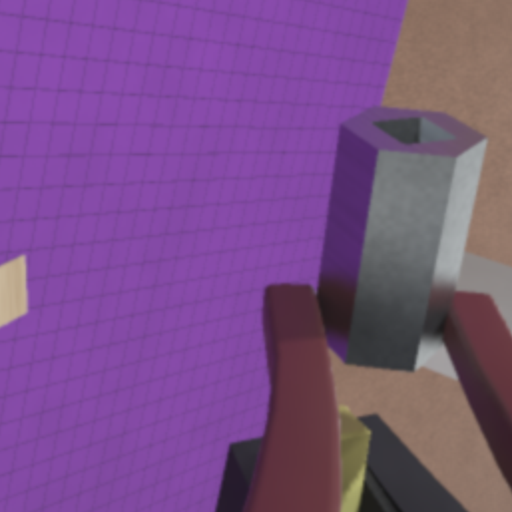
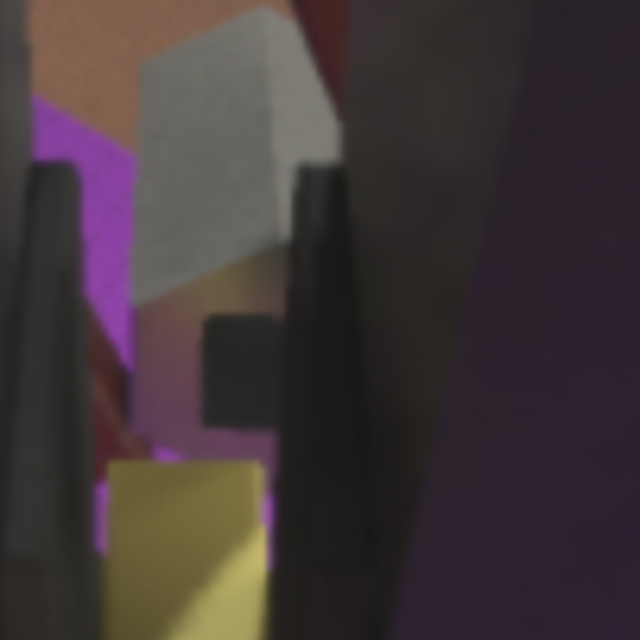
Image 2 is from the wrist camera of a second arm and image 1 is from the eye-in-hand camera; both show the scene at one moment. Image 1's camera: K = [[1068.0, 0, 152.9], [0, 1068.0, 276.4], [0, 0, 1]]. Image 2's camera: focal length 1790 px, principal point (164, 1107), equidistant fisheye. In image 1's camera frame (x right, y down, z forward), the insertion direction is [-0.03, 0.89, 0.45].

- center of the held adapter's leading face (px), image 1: (376, 339)
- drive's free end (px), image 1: (335, 420)
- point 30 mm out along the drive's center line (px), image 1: (366, 191)
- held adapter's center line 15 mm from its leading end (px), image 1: (396, 225)
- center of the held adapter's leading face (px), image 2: (272, 374)
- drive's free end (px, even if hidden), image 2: (184, 514)
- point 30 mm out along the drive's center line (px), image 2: (187, 194)
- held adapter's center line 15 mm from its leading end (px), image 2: (263, 217)
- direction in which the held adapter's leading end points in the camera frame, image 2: [-0.01, 0.85, -0.53]
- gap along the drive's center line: 10.8 mm
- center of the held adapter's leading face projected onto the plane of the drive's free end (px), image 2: (280, 511)
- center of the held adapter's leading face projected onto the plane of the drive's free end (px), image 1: (365, 415)
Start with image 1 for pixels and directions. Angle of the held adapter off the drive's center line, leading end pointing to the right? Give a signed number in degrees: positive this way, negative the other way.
-1
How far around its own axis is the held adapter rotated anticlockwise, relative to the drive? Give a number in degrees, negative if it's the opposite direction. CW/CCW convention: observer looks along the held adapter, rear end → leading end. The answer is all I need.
1
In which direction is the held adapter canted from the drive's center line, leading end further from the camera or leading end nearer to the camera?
further
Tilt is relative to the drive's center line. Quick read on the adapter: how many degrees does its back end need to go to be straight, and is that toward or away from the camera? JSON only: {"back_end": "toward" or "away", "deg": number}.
{"back_end": "away", "deg": 2}
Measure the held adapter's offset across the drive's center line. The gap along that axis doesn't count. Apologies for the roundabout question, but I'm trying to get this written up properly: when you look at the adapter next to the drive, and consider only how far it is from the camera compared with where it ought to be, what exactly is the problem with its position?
It's too far from the camera
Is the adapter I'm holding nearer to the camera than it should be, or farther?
It's farther than it should be.
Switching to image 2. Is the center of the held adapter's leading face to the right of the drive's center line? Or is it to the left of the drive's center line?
right
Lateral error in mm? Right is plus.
4.1 mm
